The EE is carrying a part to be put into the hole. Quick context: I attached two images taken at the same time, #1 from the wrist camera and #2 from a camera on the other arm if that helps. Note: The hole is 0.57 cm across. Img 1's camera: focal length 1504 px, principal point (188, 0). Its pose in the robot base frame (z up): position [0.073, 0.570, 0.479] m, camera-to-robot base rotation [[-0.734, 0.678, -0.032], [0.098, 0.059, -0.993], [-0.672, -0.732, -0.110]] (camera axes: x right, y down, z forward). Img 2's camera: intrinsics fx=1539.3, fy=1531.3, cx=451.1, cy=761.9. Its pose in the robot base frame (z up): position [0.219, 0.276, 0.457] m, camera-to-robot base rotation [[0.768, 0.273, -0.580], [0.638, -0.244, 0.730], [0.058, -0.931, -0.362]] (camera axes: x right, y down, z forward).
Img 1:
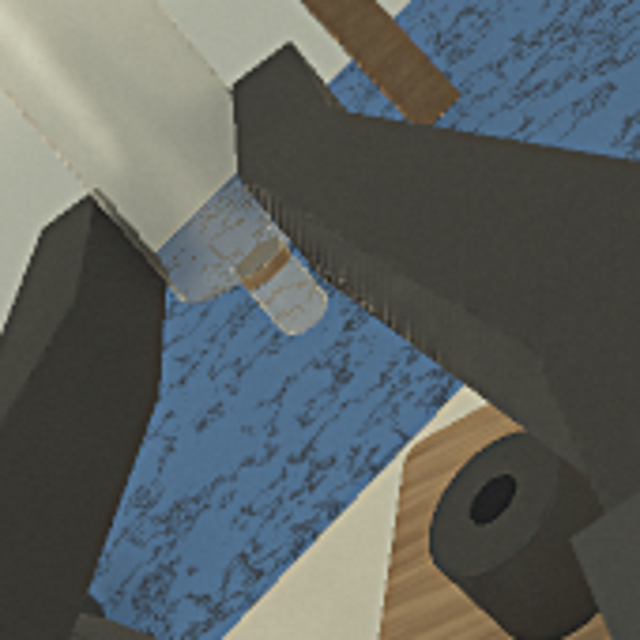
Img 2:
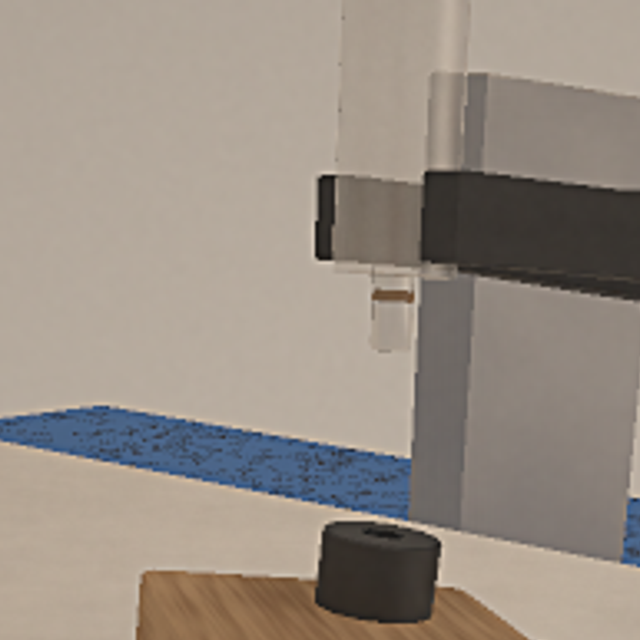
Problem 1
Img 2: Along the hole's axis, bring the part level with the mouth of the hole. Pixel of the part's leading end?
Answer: (366, 534)

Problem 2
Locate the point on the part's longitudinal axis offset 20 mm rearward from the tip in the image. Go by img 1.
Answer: (175, 159)

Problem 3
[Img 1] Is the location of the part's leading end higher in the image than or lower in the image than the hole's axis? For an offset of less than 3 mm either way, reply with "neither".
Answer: neither

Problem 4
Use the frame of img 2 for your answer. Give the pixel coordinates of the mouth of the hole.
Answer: (382, 533)

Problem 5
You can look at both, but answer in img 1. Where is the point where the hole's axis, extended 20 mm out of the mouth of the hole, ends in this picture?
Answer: (350, 362)

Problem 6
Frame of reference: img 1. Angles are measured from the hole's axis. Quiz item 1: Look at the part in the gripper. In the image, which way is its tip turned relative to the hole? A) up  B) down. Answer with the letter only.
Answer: B

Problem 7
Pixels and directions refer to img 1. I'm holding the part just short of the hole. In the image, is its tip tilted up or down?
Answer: Down

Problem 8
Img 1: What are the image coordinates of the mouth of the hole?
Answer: (492, 498)

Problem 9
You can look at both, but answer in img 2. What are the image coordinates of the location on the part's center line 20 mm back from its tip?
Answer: (397, 190)

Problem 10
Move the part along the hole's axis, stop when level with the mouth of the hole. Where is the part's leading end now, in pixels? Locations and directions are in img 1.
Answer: (481, 483)

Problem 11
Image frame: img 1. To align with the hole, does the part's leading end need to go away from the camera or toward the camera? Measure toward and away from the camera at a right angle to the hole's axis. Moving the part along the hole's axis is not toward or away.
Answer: toward

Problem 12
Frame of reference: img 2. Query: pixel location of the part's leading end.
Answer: (390, 350)

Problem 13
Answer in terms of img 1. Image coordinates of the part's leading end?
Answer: (308, 317)

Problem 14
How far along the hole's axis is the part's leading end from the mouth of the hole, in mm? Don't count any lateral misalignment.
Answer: 24.8 mm

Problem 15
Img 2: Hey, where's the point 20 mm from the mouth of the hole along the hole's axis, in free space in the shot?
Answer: (402, 388)

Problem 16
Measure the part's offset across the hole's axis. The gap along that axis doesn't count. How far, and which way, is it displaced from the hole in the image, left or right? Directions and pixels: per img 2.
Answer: 2.1 mm left

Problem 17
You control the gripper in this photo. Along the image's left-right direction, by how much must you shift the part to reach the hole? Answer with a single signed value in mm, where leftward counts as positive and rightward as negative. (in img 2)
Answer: -2.1 mm
